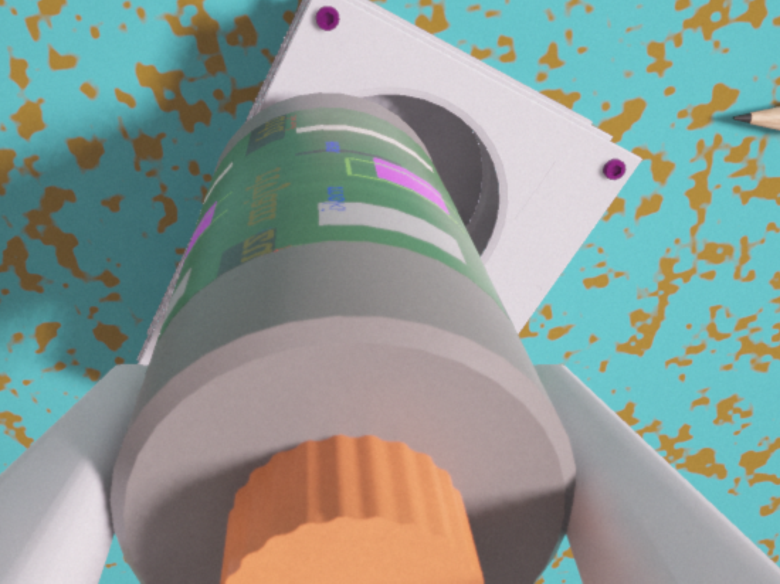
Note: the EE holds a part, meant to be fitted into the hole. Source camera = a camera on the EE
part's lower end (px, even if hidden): (325, 202)
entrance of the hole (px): (384, 210)
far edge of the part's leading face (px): (341, 293)
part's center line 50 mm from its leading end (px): (331, 301)
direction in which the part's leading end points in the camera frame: [-0.04, -0.43, 0.90]
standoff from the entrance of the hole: 9.3 mm
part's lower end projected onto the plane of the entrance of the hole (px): (324, 189)
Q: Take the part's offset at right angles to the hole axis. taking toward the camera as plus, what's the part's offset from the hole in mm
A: +8.7 mm
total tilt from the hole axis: 0°
